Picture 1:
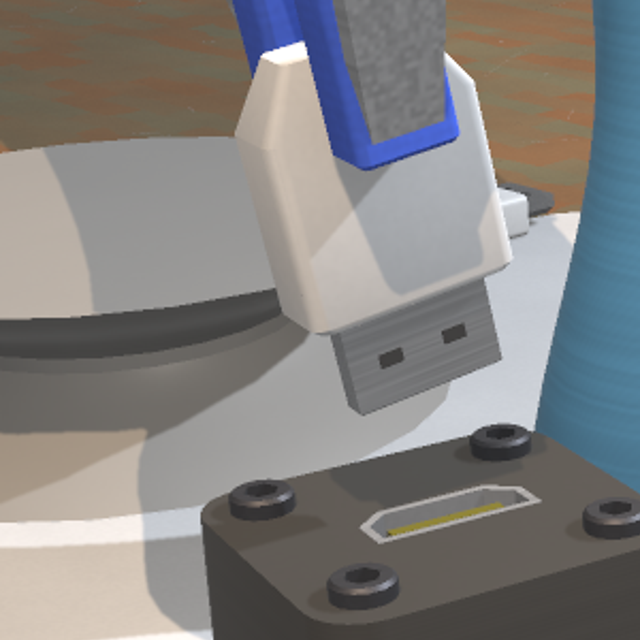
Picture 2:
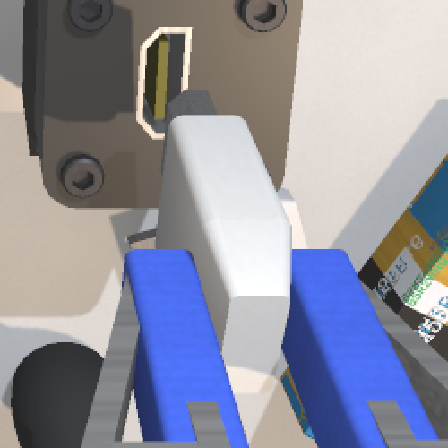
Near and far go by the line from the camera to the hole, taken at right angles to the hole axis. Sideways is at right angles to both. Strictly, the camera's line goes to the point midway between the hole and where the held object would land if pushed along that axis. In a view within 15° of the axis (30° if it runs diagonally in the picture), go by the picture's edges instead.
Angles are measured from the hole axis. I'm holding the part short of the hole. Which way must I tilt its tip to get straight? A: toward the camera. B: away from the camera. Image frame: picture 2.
B
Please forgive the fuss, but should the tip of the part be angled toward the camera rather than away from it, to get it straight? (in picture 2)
No
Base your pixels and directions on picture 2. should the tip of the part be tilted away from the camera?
yes
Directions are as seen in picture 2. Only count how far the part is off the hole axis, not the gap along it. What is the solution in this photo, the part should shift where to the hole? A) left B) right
B
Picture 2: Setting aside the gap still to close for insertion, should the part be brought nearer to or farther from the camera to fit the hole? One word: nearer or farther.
nearer
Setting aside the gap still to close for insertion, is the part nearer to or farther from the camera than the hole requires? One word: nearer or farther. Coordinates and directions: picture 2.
farther
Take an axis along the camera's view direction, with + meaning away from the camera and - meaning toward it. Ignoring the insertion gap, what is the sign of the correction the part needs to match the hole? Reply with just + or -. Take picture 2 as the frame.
-
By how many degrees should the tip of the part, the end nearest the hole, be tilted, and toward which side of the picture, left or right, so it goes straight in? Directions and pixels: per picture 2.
4° to the left
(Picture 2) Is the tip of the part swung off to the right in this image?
Yes.
